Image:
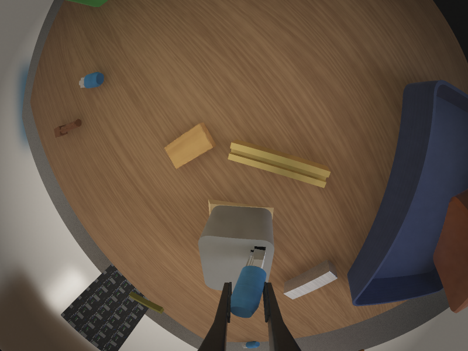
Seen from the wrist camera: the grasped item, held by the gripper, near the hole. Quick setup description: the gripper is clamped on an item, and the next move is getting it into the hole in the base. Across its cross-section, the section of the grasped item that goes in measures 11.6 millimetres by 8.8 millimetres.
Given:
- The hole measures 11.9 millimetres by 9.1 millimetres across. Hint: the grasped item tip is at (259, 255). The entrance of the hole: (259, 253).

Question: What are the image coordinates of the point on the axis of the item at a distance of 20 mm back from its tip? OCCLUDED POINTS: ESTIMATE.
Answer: (251, 281)
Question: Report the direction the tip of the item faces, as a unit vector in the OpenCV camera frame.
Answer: [0.30, -0.33, 0.89]
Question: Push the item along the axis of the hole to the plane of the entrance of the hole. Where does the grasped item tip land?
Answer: (259, 252)
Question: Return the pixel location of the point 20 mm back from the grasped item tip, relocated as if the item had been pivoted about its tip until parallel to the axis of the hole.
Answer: (258, 282)
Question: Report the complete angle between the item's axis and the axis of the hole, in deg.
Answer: 10
